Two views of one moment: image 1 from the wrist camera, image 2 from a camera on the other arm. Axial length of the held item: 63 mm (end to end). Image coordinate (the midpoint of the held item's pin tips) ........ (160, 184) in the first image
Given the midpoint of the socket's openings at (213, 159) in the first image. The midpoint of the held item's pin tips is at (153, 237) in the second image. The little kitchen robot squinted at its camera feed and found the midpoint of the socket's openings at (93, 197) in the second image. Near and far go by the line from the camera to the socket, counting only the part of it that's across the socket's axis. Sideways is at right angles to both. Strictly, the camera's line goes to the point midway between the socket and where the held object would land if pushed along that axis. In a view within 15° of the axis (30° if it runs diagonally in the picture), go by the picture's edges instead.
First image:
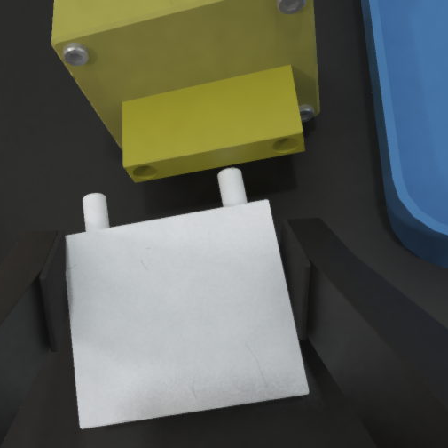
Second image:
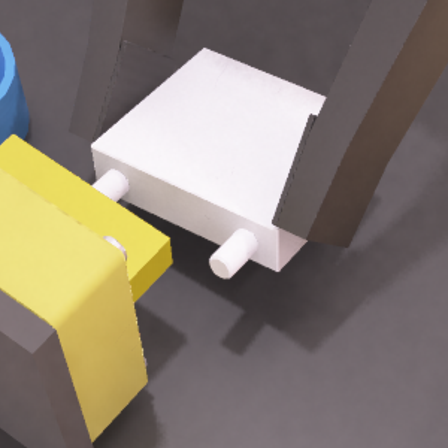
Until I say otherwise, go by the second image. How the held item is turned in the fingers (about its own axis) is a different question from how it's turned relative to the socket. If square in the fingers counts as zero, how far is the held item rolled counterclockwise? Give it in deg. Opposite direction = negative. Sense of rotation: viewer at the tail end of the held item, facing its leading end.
+6
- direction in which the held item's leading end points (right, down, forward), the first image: [-0.15, -0.94, 0.29]

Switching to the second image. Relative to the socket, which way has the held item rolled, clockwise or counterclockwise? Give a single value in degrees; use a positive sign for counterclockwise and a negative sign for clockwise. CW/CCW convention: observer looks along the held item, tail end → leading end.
-8
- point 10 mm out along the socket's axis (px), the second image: (119, 171)
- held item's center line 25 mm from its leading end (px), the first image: (173, 267)
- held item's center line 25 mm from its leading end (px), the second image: (211, 181)
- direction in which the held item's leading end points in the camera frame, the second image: [-0.54, 0.69, -0.48]

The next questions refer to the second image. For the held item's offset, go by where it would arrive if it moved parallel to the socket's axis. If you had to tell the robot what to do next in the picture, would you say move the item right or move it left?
I'd say move it left.

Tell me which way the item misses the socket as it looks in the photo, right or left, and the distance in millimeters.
Right, 17 millimeters
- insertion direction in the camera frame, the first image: [-0.05, -0.90, 0.44]
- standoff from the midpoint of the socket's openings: 2 mm

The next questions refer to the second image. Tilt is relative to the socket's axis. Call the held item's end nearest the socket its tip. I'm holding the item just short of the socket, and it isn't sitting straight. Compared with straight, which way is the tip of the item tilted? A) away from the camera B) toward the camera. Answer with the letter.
B

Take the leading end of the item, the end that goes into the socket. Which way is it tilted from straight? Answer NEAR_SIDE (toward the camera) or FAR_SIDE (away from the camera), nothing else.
NEAR_SIDE
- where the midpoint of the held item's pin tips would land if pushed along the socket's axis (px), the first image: (160, 177)
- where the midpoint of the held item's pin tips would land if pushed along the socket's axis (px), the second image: (147, 243)
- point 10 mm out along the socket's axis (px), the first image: (216, 190)
